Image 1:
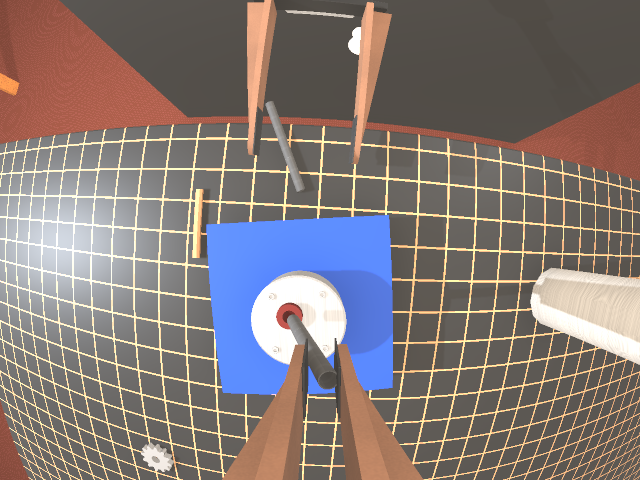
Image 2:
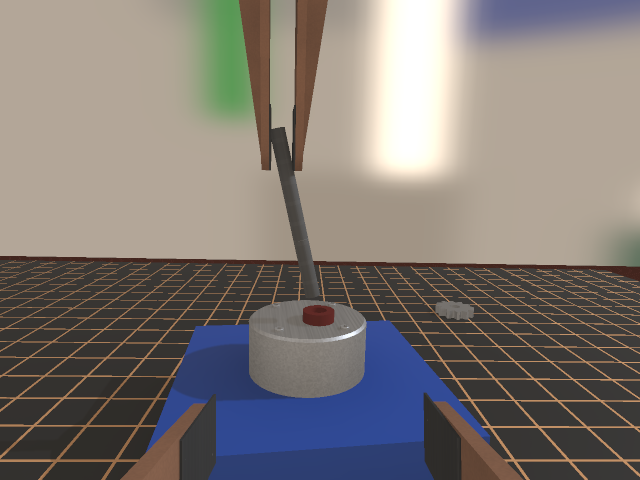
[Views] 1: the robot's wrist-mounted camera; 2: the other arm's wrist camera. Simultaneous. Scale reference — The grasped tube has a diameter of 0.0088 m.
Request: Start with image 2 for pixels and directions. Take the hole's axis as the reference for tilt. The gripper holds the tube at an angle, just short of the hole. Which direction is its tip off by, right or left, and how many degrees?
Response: Right, 13 degrees

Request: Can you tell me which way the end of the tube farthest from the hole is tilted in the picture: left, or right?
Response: Left

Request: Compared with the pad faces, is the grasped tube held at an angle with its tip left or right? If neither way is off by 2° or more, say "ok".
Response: right

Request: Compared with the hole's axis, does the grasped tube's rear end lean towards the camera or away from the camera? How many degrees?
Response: 2° towards

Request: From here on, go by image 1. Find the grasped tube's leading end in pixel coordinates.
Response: (293, 320)

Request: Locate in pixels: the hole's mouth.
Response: (289, 317)

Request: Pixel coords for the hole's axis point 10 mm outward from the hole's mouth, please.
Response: (287, 320)

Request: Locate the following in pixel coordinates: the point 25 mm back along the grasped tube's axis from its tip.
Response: (299, 330)

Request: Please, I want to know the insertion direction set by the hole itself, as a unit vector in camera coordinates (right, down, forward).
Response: [0.00, 0.03, 1.00]

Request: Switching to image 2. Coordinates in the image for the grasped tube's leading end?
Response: (312, 295)

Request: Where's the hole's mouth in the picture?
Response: (318, 310)

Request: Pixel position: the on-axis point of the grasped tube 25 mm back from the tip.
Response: (304, 255)

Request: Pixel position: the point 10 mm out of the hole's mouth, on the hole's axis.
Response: (319, 293)

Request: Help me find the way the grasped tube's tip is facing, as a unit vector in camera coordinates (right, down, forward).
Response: [0.20, 0.96, 0.19]

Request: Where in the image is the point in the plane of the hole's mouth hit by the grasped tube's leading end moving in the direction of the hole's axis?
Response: (312, 310)

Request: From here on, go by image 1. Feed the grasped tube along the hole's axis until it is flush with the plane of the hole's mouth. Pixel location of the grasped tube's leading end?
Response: (294, 317)

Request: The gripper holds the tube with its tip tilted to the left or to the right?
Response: The tip is tilted to the left.

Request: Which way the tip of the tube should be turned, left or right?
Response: It should be turned to the right.
